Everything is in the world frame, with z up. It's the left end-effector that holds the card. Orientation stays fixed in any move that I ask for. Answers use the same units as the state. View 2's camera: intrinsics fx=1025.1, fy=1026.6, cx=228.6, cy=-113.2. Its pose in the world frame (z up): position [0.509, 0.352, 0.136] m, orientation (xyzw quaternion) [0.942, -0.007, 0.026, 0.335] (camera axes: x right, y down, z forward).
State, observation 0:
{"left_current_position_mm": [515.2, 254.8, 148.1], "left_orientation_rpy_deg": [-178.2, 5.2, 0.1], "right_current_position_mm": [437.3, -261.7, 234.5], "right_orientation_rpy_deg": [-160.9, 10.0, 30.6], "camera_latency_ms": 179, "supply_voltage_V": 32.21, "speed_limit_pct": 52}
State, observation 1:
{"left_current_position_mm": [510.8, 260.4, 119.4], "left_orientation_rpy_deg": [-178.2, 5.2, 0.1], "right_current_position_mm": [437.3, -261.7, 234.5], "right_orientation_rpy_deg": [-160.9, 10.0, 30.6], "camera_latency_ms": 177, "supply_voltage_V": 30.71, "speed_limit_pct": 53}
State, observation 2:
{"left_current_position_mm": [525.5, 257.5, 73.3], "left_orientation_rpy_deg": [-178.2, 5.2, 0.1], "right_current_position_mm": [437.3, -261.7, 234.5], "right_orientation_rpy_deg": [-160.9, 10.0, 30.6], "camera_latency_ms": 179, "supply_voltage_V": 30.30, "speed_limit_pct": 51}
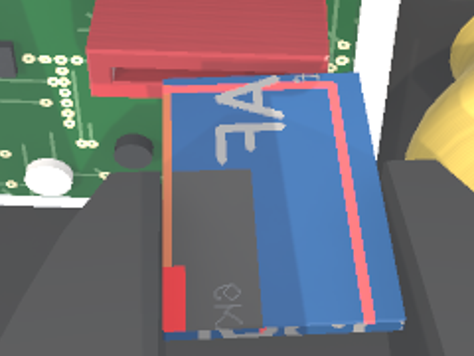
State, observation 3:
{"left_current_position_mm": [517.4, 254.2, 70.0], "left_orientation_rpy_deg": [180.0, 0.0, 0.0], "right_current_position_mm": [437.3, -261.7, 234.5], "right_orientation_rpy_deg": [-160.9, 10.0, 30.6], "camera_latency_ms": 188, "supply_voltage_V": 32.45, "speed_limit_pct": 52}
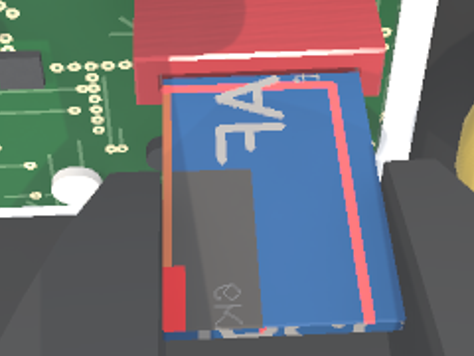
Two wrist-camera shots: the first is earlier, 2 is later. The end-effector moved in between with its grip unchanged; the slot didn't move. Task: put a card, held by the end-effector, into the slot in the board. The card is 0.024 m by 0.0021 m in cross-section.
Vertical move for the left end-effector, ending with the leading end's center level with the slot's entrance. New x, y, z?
[517.4, 254.2, 69.8]
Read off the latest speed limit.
52%
